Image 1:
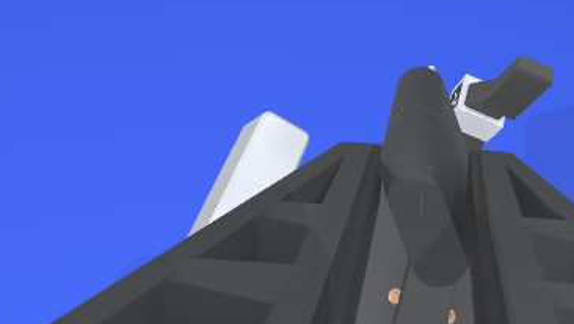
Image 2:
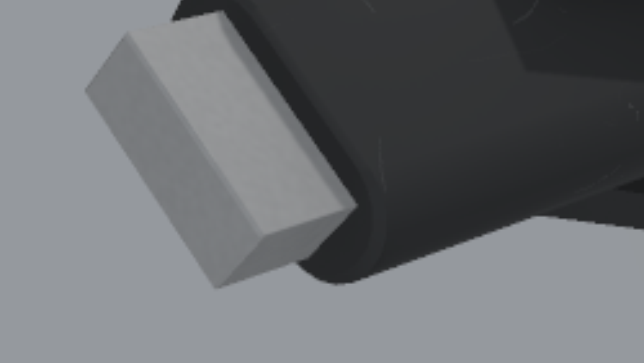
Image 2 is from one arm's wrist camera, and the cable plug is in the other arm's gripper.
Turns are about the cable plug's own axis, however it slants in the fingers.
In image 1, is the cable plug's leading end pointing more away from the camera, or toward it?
Away

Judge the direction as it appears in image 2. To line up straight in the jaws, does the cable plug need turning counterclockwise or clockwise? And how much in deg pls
23° counterclockwise

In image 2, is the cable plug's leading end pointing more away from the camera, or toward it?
Toward
